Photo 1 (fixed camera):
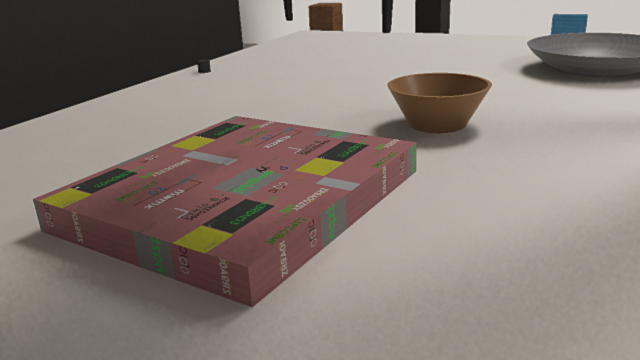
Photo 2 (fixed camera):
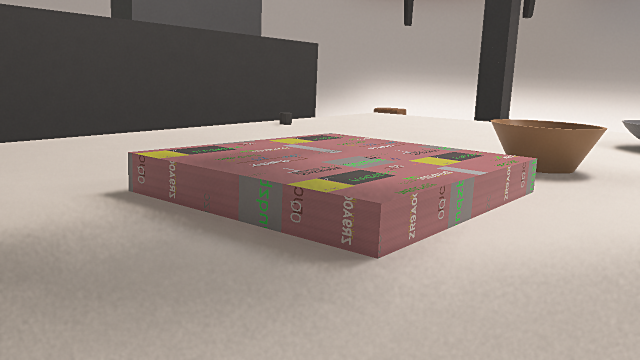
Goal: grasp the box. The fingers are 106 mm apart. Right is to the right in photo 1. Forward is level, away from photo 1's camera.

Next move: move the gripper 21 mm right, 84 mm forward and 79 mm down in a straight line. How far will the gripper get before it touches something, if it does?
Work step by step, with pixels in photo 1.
Path of the gripper's tip: (333, 26) to (358, 100)
Height above the table: 117 mm to 38 mm
Nothing is in the way.
Answer: All the way
